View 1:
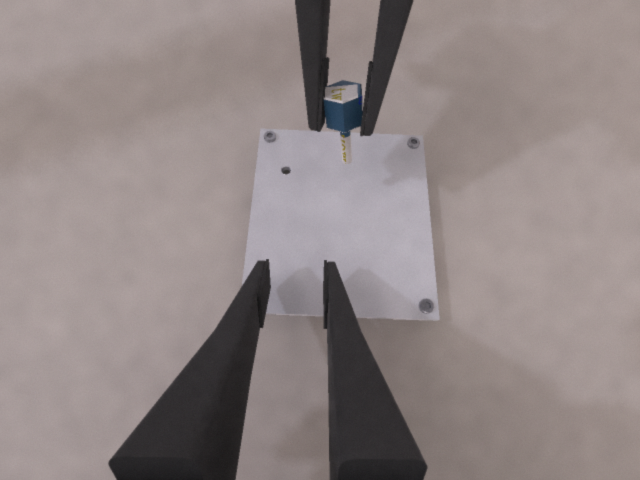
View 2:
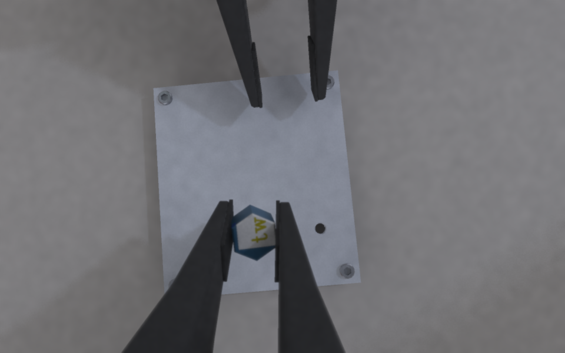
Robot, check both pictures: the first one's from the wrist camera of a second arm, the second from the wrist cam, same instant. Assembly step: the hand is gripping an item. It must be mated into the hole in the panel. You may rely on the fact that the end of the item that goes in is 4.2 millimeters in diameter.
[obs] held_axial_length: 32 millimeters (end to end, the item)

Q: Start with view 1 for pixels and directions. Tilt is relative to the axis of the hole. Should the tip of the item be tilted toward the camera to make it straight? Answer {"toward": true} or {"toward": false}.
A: {"toward": false}

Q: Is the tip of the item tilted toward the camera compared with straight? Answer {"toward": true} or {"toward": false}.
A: {"toward": true}

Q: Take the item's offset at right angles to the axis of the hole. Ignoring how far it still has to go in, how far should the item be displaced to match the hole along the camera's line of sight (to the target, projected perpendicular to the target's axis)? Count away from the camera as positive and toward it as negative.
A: +9.9 mm

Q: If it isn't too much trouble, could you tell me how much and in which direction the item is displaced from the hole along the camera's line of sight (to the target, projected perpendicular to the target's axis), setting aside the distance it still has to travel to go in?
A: 9.9 mm toward the camera

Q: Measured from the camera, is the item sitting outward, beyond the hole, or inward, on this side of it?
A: Inward

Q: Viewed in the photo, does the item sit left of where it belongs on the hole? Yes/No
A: No

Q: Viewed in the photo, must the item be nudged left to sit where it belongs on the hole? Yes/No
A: Yes

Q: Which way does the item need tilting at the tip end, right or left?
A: Left

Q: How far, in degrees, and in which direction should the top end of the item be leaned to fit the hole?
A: 8° to the right
